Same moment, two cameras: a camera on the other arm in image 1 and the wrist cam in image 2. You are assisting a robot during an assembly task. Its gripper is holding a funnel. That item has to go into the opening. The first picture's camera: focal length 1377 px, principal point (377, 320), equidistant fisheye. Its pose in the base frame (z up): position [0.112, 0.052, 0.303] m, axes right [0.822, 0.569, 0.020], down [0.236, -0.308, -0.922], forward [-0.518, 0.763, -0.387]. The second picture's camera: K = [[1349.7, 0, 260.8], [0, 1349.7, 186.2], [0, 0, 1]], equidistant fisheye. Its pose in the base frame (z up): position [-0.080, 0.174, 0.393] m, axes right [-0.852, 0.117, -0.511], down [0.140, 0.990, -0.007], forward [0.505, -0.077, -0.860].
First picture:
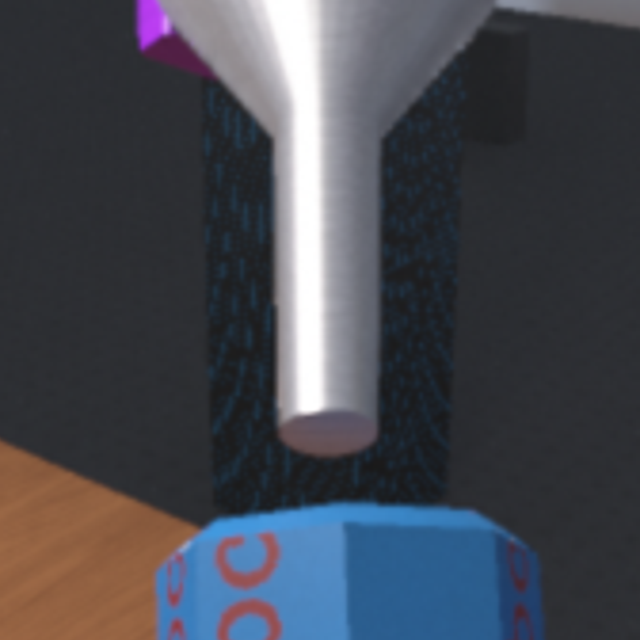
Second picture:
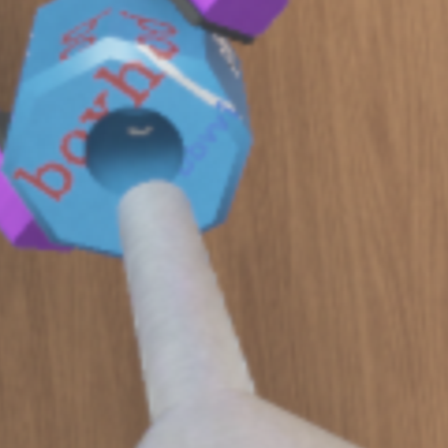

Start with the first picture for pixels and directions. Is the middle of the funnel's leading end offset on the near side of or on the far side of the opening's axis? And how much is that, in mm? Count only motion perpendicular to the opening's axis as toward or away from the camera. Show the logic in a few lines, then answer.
The first picture: leading end at (328, 432), opening at (326, 544)
The second picture: leading end at (153, 211), opening at (133, 152)
Let g be the gap along the axis, d the offset away from the first picture's camera, and s the offset to the right in the first picture
s ≈ 0.6 mm
In the first picture it looks 12.2 mm out along the axis: 0.98 g - 0.21 d = 12.2
In the second picture it looks 3.0 mm across the axis (right is positive): 0.82 d - 0.58 s = 3.0
Solving: g = 13.3 mm, d = 4.1 mm
Answer: 4.1 mm to the far side
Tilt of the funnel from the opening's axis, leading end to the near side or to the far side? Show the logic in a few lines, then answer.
Leading end at (328, 432)
50 mm back along its center line: (327, 92)
If it were straight, that would be at (316, 44)
The difference has a component of 41.2 px to the far side
At about 4.13 px/mm, that's 41.2 / 4.13 = 10.0 mm
Its rear end leans asin(10.0 / 50) = 12° that way, so its leading end points to the near side
Answer: Near side
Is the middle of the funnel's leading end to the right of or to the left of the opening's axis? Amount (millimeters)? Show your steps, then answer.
Leading end at (328, 432), opening at (326, 544)
Gap along the axis ≈ 13.4 mm
Pushed straight in, it lands at (332, 552)
Its miss has a component of 5.9 px right
Scale that way ≈ 9.49 px/mm
Offset = 5.9 / 9.49 = 0.6 mm
Answer: 0.6 mm right
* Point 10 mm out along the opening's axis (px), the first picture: (323, 452)
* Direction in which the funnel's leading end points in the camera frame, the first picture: [0.02, 0.84, -0.54]
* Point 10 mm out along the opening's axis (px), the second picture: (133, 182)
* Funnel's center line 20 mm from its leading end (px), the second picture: (176, 300)
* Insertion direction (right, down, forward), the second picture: [-0.08, -0.47, 0.88]
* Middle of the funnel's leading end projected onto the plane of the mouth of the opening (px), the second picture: (153, 169)
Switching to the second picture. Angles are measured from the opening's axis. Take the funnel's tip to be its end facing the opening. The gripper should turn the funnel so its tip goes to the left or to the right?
So the tip goes to the right.
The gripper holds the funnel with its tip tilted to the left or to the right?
The tip is tilted to the left.
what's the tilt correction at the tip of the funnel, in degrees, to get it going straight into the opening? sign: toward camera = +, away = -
-8°
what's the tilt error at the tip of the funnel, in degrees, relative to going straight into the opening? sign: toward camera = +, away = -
+8°
